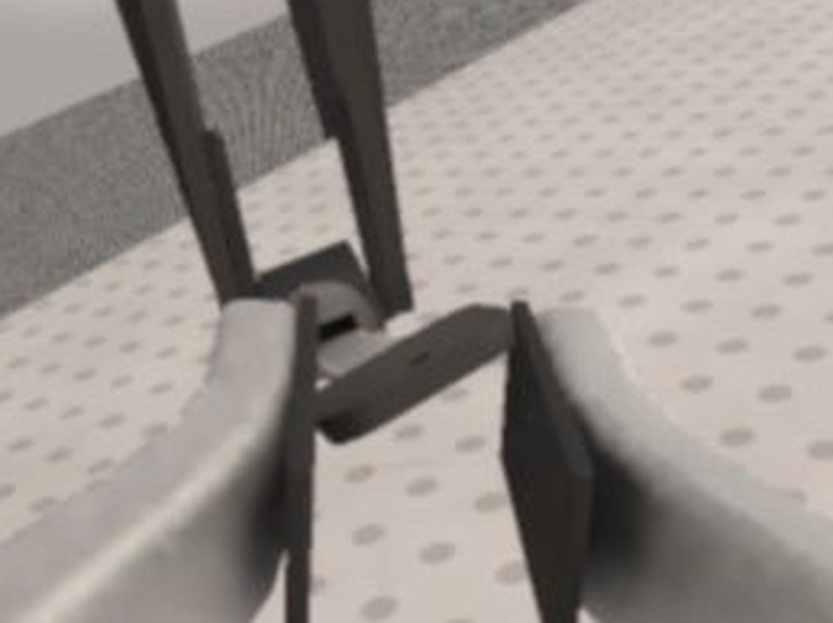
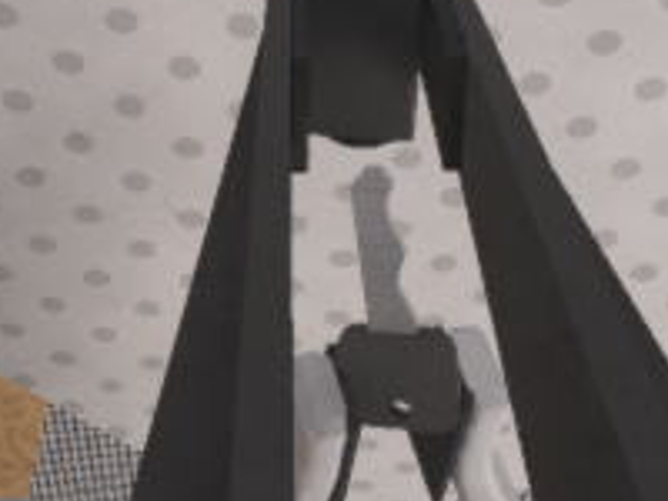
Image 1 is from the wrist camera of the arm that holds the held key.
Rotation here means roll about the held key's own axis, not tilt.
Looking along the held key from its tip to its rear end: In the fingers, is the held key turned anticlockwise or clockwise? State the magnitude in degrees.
31 deg clockwise
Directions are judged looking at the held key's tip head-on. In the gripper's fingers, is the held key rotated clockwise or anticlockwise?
clockwise
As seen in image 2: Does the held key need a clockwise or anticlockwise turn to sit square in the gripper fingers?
anticlockwise
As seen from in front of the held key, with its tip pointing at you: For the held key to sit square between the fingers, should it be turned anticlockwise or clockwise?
anticlockwise
